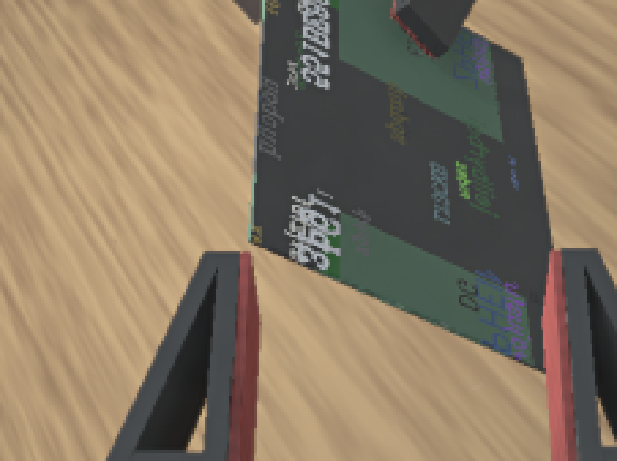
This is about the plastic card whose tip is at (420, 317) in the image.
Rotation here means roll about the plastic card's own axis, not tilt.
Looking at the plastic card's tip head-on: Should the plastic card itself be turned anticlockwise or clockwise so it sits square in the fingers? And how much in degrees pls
Clockwise, 16 degrees
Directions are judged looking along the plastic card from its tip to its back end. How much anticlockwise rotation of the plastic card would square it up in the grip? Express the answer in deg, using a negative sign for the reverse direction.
-16
